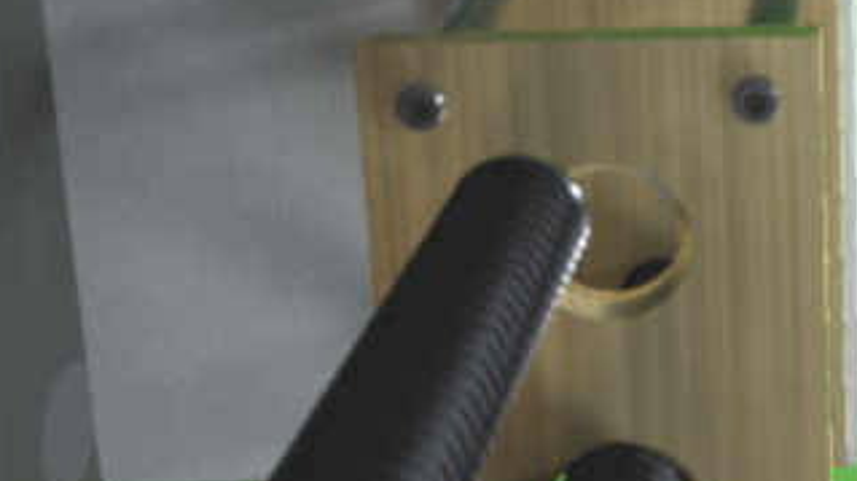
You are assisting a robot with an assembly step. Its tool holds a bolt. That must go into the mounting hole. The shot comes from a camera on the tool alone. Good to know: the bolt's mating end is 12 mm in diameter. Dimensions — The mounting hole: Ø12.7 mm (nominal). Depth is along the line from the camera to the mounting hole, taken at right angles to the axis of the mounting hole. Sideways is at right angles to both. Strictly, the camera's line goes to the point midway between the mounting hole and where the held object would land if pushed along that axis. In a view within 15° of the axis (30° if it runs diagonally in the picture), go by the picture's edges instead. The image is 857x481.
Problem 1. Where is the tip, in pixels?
[520, 216]
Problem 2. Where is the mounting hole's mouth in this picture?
[607, 242]
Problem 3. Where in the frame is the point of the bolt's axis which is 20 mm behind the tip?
[454, 336]
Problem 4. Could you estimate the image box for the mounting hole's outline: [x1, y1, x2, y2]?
[534, 175, 680, 307]
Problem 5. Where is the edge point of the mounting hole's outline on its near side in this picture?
[631, 179]
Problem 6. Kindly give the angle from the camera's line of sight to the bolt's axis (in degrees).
29
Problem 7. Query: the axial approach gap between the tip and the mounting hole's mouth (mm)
6.8
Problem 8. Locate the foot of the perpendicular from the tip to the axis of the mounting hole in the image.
[595, 280]
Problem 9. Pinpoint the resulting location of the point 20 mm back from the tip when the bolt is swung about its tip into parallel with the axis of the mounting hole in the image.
[468, 340]
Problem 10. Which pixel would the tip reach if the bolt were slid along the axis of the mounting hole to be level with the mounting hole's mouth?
[535, 180]
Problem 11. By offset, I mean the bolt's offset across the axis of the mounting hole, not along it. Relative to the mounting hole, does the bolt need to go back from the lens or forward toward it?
Back from the lens, 3.4 mm.
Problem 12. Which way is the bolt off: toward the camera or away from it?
Toward the camera, 3.4 mm.
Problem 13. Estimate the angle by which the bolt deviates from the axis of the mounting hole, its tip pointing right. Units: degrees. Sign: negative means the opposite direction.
3
